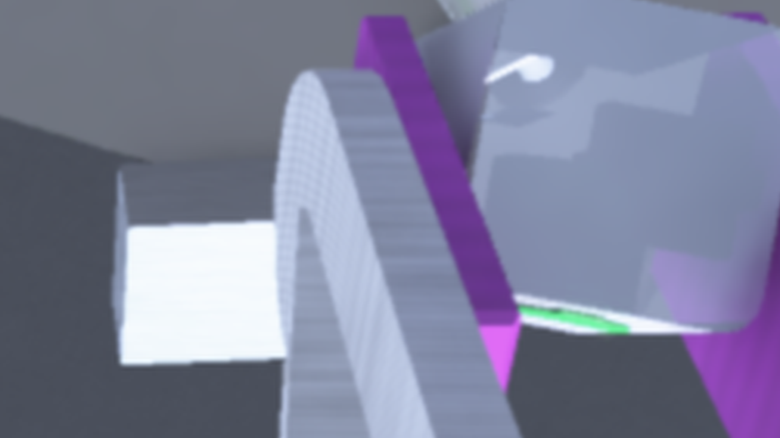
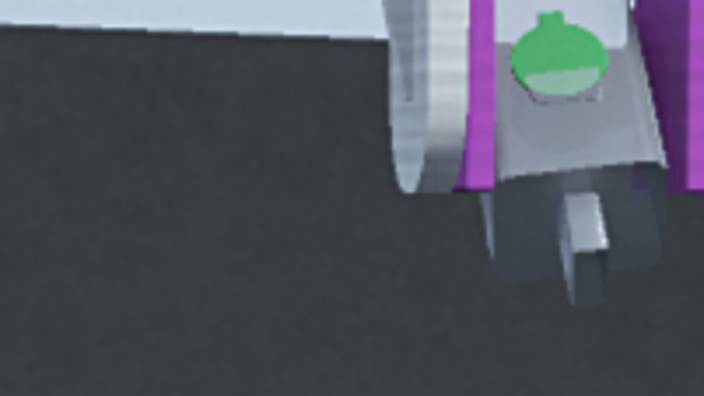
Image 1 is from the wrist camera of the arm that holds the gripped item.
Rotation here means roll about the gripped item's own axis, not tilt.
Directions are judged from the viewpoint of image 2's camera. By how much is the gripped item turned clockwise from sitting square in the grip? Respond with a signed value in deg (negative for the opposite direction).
-11

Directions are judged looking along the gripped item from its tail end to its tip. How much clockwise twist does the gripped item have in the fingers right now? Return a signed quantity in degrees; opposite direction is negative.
11

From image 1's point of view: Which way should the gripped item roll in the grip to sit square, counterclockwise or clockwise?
counterclockwise

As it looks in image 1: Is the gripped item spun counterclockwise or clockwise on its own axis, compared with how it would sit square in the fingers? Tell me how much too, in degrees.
clockwise, 11°
